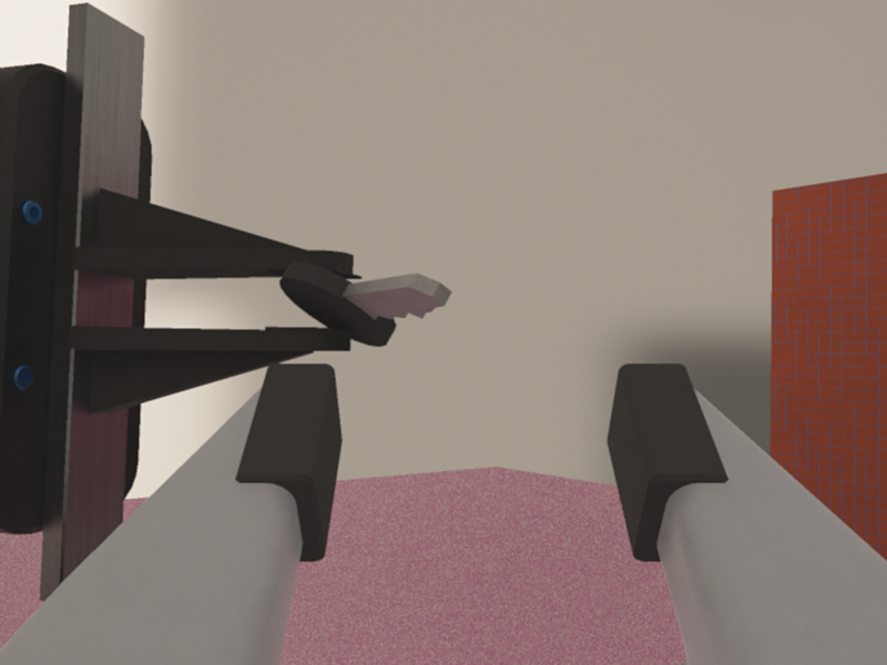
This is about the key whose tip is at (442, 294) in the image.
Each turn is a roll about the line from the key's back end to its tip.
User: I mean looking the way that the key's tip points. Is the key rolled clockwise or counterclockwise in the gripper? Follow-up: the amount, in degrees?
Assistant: 31° counterclockwise

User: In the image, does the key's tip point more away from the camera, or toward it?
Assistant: Toward

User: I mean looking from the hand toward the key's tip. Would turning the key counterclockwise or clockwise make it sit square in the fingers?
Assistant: Clockwise
